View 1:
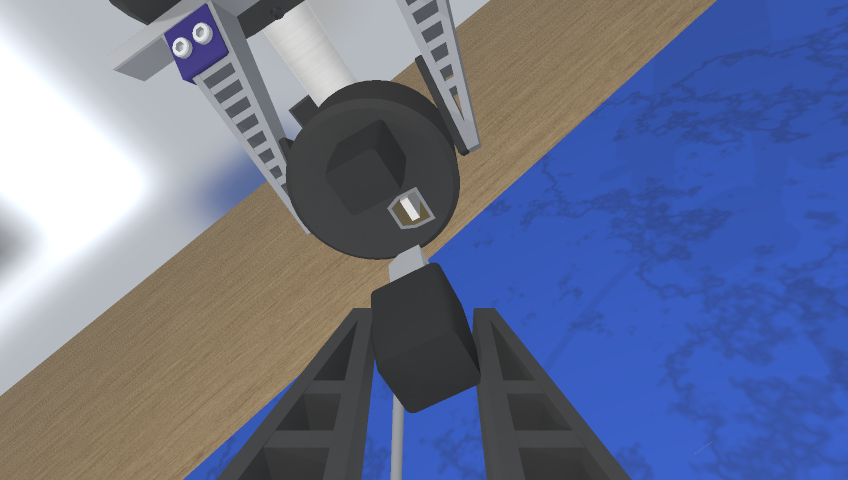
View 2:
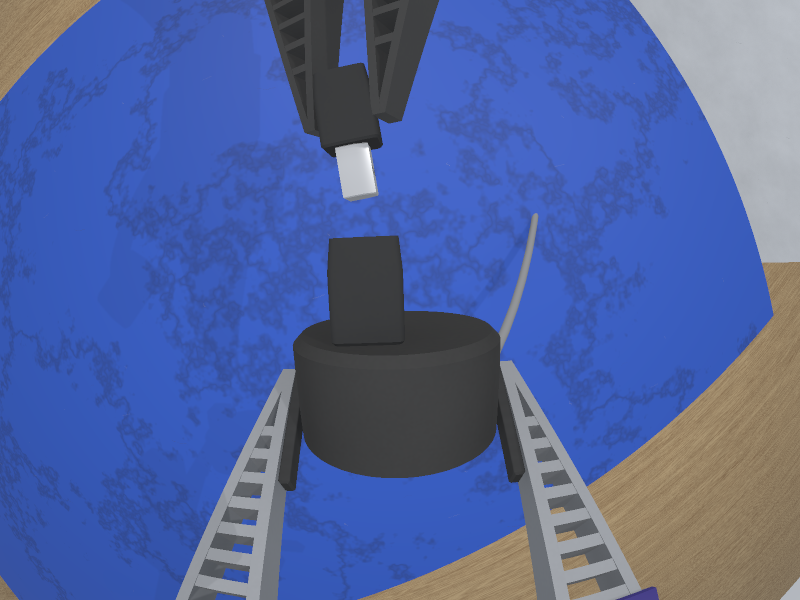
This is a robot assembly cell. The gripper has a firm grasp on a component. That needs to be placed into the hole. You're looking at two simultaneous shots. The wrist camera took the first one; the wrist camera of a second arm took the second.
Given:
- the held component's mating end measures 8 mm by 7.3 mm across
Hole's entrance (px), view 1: (409, 210)
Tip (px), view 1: (411, 267)
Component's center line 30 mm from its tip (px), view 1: (429, 369)
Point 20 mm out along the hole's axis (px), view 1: (407, 251)
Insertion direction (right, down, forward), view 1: [0.00, -0.50, 0.87]
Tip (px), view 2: (362, 197)
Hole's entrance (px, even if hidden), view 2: (374, 319)
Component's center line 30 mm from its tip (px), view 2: (342, 79)
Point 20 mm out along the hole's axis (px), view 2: (370, 234)
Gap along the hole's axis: 29 mm
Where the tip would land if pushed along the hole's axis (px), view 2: (367, 320)
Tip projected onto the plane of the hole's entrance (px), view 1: (413, 205)
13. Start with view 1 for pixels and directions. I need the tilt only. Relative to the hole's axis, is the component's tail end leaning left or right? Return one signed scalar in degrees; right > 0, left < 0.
6
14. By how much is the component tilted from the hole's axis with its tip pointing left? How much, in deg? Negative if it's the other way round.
6
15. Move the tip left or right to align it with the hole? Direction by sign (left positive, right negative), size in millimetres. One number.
1
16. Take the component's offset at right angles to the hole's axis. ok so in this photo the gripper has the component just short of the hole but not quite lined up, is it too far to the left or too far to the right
too far to the right
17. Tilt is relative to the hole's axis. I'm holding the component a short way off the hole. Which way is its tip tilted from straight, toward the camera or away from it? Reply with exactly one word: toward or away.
away
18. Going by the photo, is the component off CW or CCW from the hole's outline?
It's off 3° CW.
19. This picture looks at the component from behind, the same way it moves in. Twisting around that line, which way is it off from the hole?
Clockwise.
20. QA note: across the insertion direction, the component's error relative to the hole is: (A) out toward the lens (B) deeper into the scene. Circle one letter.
A
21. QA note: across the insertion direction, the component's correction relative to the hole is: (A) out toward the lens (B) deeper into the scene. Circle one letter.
B
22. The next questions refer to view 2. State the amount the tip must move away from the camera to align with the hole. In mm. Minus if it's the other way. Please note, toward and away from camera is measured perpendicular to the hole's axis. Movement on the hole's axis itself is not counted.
1
